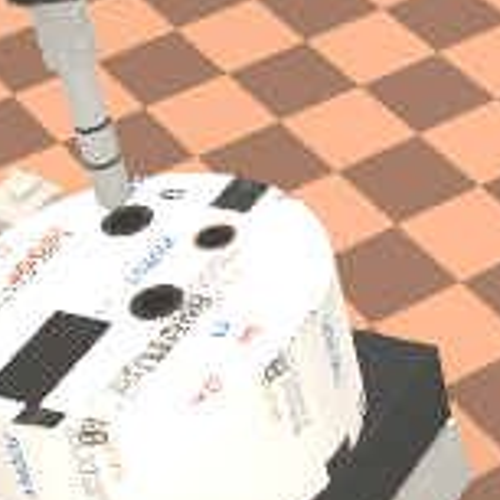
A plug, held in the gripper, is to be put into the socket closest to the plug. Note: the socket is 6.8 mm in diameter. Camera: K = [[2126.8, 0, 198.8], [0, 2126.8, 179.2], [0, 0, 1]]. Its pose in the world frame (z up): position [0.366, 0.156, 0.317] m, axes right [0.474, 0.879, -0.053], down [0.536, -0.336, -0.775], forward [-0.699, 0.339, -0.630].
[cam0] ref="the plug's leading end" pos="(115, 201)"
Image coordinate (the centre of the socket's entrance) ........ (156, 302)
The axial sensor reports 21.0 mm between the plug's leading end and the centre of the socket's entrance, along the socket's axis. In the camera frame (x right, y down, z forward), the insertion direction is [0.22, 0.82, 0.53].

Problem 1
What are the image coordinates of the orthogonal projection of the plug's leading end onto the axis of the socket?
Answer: (129, 207)
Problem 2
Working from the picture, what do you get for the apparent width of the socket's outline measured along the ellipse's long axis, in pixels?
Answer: 38
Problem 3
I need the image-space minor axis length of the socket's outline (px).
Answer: 22
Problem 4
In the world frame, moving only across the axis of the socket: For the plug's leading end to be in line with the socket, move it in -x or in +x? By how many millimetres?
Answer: 3 mm +x
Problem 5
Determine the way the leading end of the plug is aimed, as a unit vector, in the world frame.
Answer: [0.17, 0.10, -0.98]
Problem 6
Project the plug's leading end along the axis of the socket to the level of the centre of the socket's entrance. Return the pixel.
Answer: (143, 296)
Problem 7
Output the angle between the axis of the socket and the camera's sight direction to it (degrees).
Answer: 55
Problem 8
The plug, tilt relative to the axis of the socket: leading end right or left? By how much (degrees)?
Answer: 0°
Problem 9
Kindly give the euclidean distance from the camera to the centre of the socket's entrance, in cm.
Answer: 38.2 cm
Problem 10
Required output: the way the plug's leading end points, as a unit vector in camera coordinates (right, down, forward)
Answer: [0.22, 0.82, 0.53]
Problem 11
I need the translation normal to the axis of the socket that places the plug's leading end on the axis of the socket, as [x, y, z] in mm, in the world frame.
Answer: [3.4, 1.0, 0.7]
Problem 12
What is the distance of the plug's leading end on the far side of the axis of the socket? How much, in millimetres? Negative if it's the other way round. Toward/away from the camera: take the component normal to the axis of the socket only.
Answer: 3
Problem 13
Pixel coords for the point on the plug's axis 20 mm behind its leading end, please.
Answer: (87, 106)
